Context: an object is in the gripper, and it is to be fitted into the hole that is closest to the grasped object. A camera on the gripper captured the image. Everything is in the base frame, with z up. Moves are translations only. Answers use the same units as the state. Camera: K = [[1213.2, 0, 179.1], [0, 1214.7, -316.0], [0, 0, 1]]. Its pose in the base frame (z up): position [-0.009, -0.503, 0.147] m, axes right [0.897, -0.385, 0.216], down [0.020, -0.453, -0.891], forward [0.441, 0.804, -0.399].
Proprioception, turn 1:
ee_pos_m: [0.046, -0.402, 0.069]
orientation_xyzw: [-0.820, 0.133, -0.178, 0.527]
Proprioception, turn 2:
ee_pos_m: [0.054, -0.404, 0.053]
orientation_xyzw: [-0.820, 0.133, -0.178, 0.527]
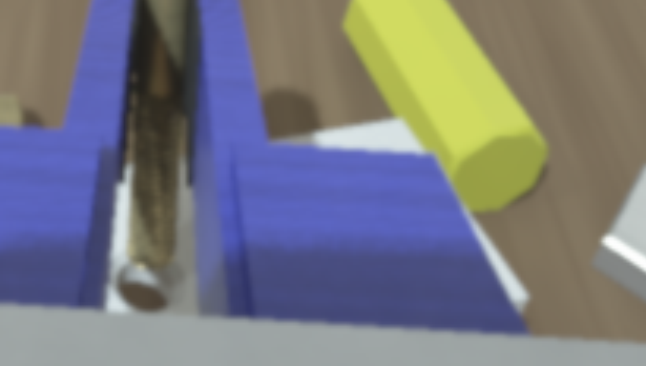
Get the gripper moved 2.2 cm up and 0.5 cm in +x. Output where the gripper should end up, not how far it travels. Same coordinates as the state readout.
[0.059, -0.404, 0.075]
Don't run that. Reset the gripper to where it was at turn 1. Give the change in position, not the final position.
[-0.008, 0.002, 0.016]
